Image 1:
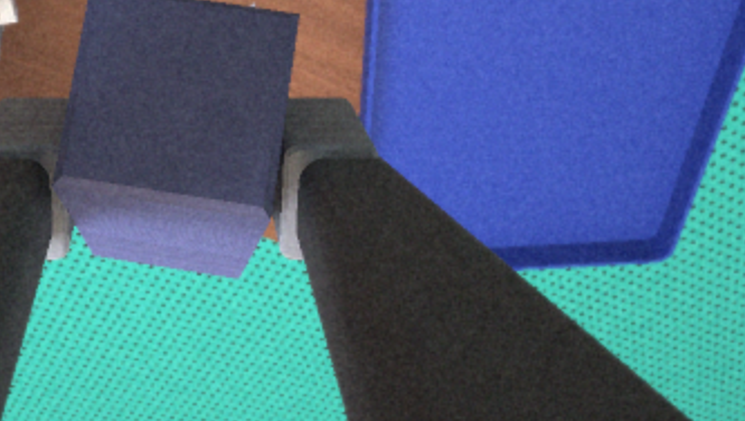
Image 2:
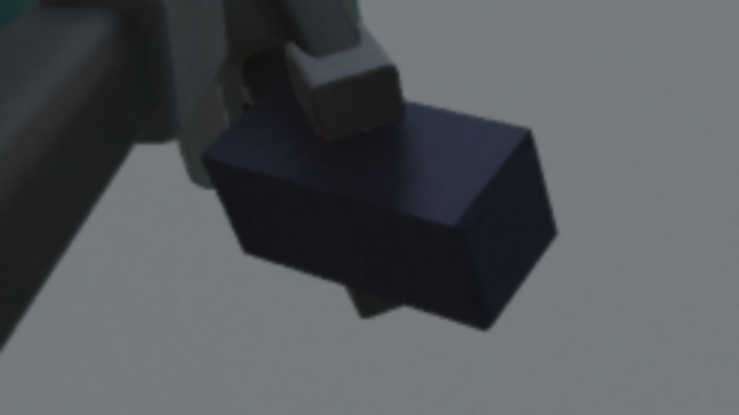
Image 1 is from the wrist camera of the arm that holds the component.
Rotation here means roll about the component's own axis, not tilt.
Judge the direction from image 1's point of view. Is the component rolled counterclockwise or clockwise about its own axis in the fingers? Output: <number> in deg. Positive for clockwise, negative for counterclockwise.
+9

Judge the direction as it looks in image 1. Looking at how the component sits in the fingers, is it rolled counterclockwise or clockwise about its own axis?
clockwise

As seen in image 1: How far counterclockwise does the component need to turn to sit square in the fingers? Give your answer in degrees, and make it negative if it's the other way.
+9
